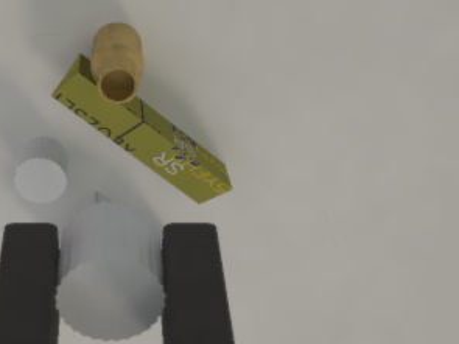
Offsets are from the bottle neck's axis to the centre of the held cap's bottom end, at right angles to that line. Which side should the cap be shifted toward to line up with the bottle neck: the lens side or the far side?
the far side
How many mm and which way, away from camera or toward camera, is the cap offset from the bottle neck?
2 mm toward the camera.
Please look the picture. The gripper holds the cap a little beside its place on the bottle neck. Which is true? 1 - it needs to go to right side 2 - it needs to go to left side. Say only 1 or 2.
1
